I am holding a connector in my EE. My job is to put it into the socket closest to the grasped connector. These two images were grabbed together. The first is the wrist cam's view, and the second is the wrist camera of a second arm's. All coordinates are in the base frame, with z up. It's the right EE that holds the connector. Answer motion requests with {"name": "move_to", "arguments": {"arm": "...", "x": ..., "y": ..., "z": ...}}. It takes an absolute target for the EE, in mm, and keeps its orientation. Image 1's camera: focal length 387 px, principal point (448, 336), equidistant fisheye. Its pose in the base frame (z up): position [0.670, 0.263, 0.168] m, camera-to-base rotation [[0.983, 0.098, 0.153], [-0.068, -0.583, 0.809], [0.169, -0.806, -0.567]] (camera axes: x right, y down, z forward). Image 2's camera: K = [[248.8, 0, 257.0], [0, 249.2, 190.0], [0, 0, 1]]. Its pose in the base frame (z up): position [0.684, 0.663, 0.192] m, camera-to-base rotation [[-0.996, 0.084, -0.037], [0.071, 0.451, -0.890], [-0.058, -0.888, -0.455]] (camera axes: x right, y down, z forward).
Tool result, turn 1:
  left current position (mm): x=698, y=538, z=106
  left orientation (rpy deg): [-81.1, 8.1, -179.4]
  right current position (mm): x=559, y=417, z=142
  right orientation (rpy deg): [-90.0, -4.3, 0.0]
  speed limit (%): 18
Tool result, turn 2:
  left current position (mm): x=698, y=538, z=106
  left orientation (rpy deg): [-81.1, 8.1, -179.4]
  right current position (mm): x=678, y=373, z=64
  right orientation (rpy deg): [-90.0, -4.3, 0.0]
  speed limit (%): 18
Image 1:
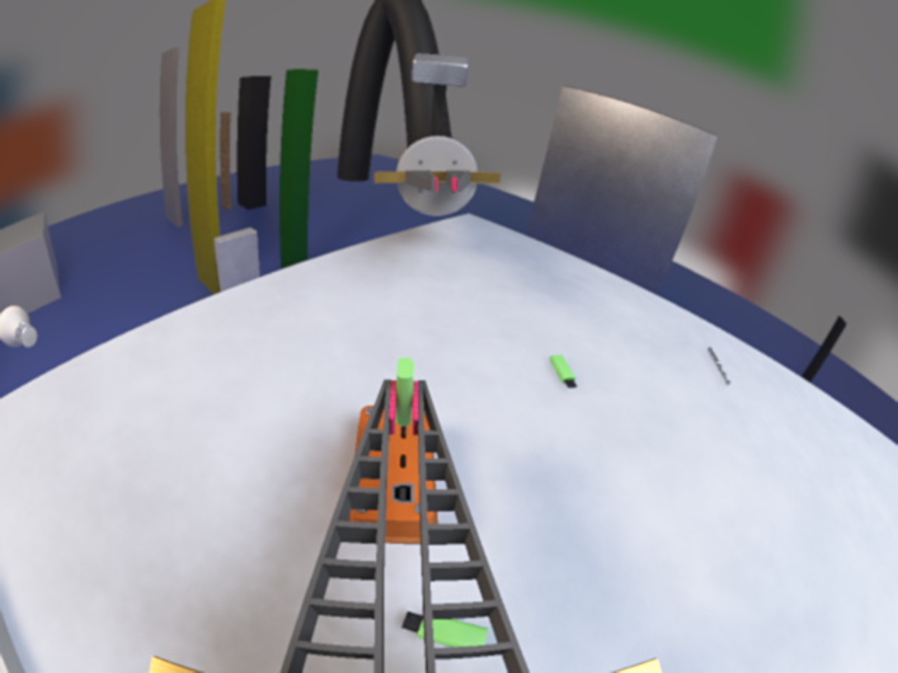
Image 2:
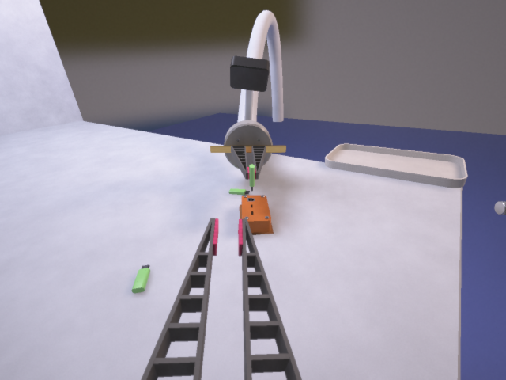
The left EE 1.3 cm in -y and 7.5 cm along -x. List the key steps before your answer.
Now at x=698, y=538, z=106
Move by x=-75, y=-13, z=0
x: 698 - 75 = 623
y: 538 - 13 = 525
z: 106 + 0 = 106
So: {"name": "move_to", "arguments": {"arm": "left", "x": 623, "y": 525, "z": 106}}
